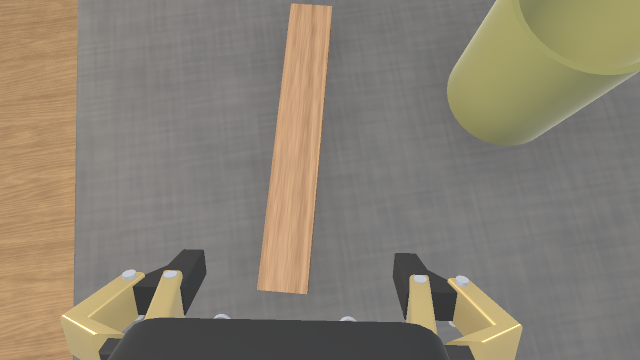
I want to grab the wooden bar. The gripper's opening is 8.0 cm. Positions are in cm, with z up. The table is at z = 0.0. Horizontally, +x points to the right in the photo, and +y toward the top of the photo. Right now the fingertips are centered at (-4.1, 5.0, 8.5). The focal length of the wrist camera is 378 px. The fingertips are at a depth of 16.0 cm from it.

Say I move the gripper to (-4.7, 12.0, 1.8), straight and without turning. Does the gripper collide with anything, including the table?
No
